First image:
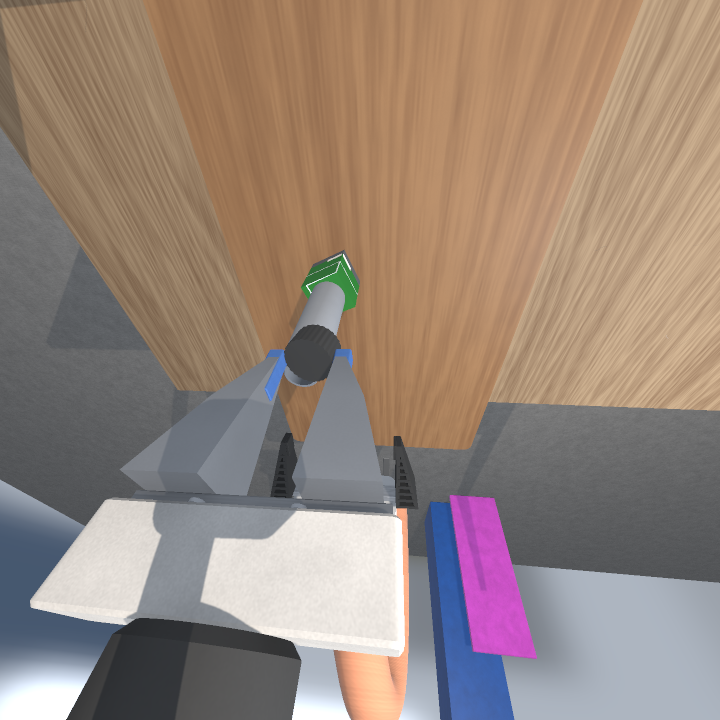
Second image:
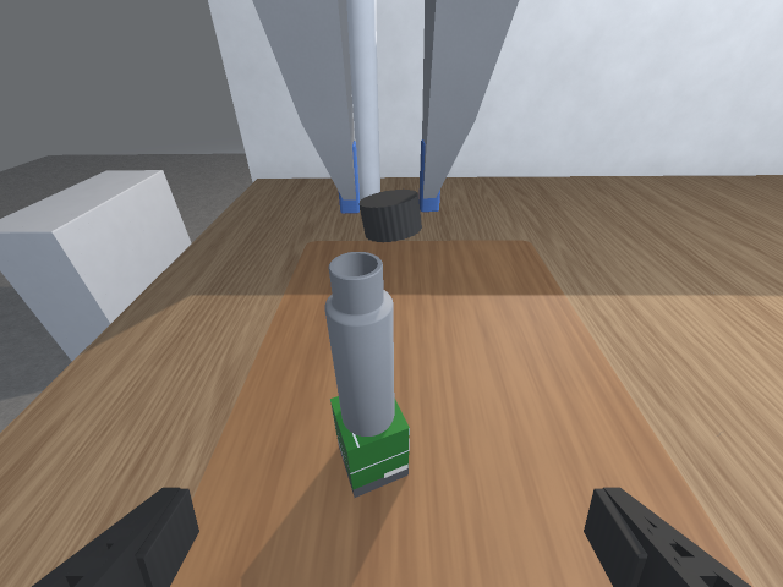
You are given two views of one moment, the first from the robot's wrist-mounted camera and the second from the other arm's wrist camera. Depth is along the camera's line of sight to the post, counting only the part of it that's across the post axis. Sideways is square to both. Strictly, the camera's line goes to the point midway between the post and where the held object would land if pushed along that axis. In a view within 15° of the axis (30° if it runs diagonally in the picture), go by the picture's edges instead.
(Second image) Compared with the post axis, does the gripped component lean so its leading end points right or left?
right
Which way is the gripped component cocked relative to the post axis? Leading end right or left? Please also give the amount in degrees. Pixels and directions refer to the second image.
8° right
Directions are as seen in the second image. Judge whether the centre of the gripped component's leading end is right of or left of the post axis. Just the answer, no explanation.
right
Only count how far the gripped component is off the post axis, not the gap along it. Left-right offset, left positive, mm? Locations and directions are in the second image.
-18.4 mm
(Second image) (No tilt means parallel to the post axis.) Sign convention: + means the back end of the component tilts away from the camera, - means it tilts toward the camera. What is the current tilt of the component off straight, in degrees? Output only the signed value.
+6
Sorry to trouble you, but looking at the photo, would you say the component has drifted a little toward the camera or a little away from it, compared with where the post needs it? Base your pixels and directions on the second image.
away
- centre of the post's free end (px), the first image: (301, 375)
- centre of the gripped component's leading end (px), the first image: (318, 345)
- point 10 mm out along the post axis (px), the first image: (297, 385)
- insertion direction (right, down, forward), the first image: [0.09, -0.65, 0.75]
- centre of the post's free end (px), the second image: (355, 264)
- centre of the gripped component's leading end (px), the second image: (393, 230)
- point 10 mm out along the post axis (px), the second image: (354, 244)
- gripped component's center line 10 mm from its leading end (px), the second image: (390, 211)
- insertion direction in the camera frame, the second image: [0.01, 0.81, 0.59]
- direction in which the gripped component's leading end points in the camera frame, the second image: [0.15, 0.85, 0.50]
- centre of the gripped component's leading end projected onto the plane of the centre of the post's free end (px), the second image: (393, 235)
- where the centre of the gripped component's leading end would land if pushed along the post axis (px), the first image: (319, 343)
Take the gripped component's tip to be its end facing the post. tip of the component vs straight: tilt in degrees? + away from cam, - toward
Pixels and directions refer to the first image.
+2°
